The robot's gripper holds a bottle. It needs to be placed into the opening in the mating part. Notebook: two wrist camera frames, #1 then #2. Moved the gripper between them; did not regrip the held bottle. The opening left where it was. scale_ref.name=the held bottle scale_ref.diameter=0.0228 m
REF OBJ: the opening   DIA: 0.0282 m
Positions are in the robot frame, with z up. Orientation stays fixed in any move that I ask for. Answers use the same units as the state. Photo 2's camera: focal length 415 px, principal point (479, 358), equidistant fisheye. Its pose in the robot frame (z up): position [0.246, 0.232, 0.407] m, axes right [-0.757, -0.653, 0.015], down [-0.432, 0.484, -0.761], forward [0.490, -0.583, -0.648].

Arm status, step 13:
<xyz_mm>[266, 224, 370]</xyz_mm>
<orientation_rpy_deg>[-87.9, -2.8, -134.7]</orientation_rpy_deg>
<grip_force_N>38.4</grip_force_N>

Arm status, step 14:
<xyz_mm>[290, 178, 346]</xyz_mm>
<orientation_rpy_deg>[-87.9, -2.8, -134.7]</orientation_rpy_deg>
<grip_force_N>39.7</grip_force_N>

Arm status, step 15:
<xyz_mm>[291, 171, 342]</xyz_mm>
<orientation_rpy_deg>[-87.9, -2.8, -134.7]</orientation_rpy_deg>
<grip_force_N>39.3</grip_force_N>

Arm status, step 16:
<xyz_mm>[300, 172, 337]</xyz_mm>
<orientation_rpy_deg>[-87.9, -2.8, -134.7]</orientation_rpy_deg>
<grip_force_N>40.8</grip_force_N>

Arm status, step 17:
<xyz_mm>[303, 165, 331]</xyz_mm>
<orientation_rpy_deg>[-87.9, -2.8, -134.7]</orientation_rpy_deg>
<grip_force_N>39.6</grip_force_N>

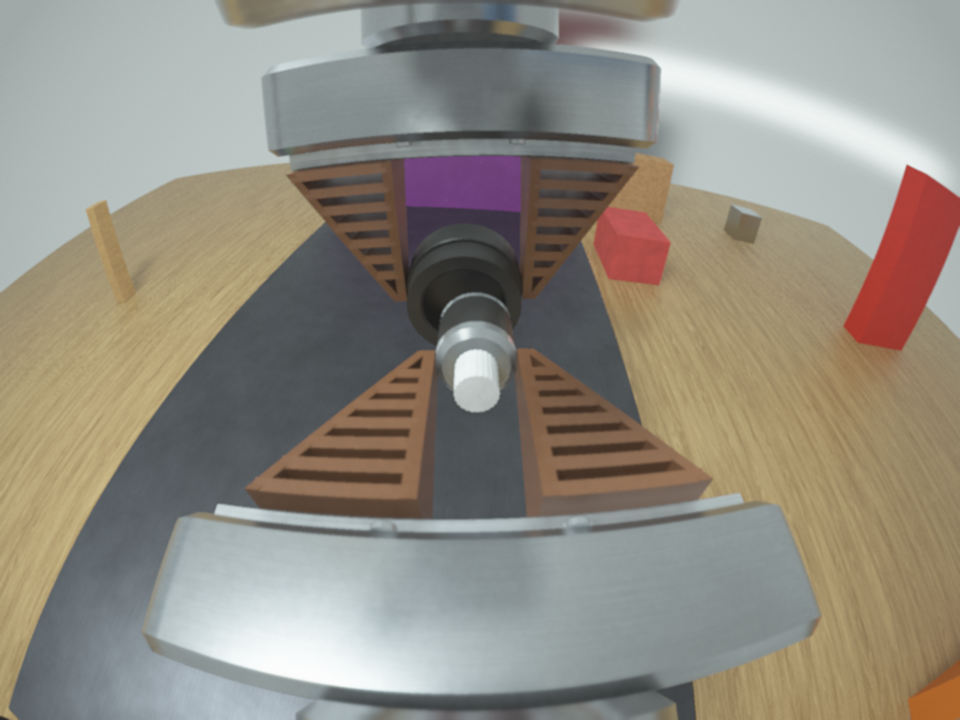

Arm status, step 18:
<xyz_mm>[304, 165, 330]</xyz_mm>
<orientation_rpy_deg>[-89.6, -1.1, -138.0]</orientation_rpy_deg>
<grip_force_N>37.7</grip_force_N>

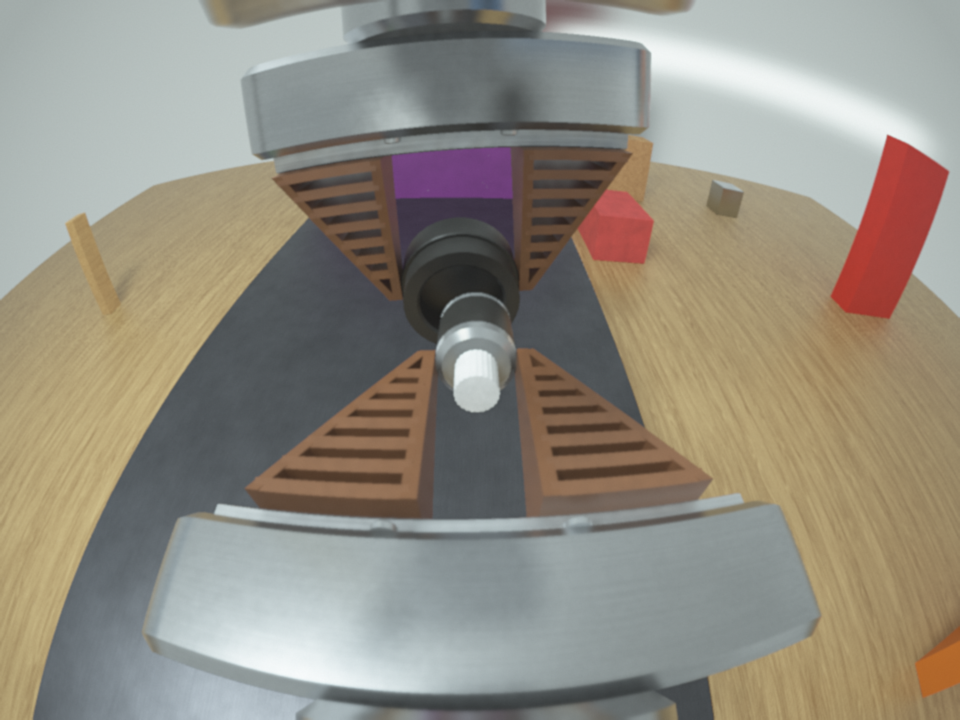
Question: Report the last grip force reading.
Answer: 37.7 N
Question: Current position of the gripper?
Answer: [304, 165, 330]
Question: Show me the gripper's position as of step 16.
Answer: [300, 172, 337]
